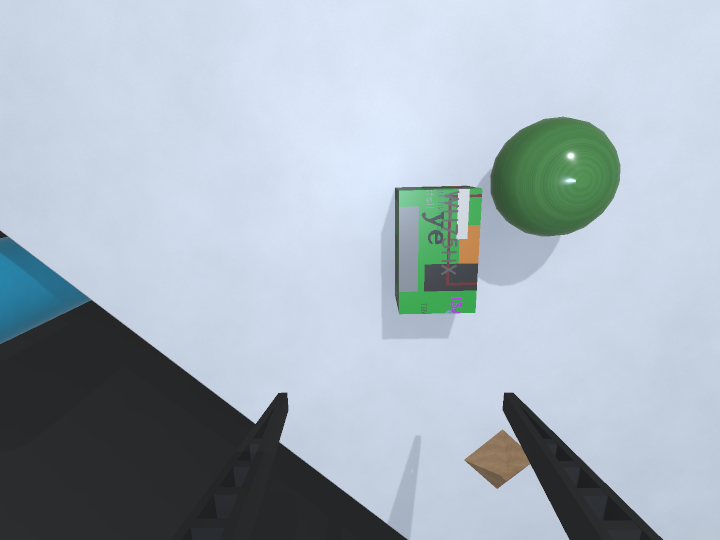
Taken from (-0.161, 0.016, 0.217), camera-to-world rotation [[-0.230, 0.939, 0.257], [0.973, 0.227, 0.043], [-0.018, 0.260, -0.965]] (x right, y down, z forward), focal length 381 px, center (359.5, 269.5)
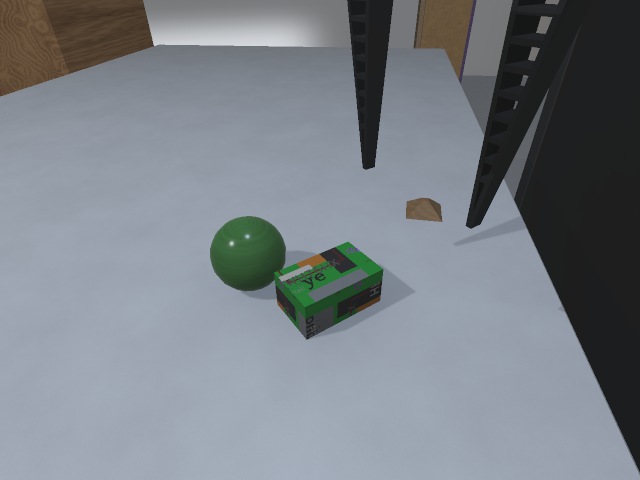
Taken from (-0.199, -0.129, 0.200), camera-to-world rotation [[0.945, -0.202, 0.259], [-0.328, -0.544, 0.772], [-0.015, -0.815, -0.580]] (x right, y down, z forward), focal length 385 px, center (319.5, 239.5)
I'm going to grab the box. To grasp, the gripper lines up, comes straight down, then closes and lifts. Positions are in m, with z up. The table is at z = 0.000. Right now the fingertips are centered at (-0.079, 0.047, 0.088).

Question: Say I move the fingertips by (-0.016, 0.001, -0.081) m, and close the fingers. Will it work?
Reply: No
